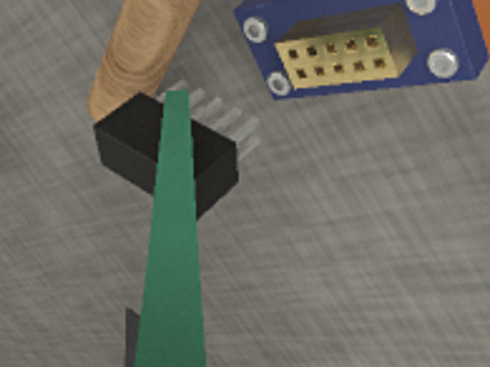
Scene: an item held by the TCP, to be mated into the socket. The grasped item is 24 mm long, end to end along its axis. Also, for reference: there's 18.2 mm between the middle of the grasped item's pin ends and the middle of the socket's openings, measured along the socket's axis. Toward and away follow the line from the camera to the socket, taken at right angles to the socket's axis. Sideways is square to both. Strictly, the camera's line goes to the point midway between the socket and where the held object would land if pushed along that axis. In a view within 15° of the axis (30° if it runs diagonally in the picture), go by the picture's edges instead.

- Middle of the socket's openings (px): (334, 59)
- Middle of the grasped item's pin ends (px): (220, 110)
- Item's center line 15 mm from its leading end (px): (172, 148)
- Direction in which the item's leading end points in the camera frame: [0.61, -0.54, 0.57]
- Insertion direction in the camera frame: [0.50, -0.56, 0.65]
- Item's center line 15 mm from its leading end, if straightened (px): (180, 150)
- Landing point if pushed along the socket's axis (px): (262, 67)
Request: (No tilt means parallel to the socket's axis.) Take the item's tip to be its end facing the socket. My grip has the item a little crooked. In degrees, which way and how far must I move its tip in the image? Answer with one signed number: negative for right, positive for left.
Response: 5°
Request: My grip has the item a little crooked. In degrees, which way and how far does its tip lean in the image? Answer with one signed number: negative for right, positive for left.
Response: -5°
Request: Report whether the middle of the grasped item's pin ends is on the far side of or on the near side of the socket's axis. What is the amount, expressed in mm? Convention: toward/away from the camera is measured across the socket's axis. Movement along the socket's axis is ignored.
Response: 16.9 mm to the far side
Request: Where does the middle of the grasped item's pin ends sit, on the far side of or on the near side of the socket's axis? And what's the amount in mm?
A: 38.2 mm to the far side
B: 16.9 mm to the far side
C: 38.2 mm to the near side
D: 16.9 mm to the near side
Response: B
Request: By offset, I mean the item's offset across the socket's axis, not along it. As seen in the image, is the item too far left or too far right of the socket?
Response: Too far left
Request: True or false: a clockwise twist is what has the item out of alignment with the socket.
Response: True
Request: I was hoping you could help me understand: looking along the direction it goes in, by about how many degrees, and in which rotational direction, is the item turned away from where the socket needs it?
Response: 27° clockwise
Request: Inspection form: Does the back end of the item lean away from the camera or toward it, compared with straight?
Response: The back end leans 6° away from the camera.
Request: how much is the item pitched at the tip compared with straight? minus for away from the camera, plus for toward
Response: +6°
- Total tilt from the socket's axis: 8°
